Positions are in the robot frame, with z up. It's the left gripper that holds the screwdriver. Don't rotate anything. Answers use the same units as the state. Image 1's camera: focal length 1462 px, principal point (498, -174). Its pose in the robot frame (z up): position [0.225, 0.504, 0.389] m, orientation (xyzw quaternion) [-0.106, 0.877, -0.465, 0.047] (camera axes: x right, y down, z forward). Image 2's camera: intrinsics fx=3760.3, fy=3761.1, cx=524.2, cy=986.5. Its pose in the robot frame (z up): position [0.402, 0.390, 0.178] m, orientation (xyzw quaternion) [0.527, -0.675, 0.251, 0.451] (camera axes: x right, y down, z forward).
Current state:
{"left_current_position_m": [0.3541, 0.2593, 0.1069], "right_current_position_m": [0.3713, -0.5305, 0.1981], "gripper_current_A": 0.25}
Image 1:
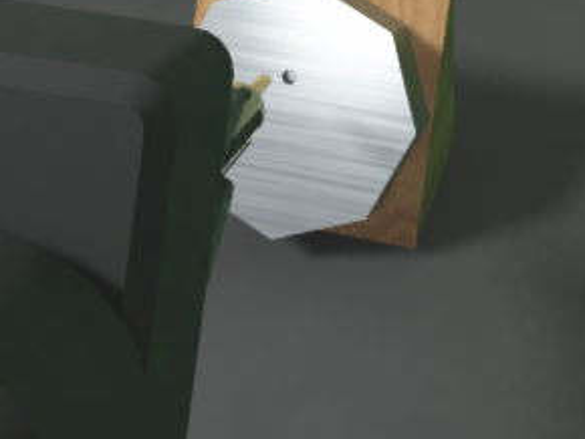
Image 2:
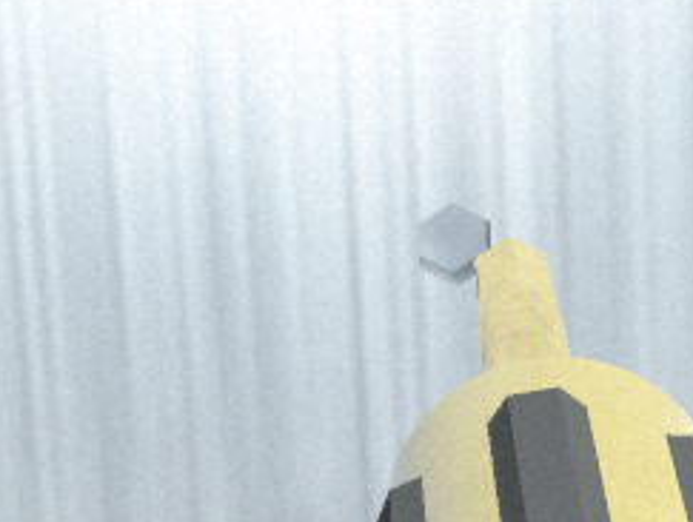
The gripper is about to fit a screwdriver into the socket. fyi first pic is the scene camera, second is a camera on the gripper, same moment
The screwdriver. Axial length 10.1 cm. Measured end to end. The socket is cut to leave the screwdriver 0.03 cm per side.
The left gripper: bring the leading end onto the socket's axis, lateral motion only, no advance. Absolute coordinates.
[0.3528, 0.2606, 0.1048]
